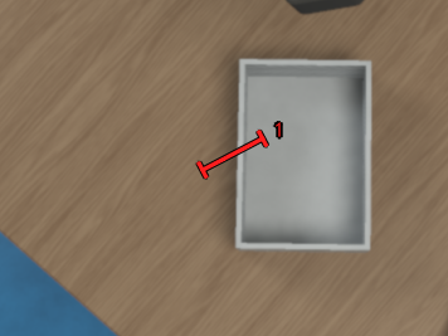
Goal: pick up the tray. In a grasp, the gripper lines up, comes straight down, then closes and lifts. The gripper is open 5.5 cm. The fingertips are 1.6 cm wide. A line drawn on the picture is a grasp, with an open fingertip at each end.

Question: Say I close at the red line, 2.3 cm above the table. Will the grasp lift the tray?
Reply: Yes
